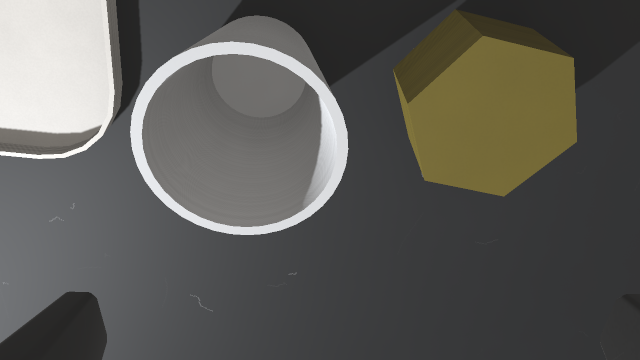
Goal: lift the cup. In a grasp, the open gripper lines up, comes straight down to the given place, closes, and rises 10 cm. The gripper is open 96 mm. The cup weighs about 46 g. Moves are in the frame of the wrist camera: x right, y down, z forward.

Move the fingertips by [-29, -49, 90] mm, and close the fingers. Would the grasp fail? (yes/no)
no
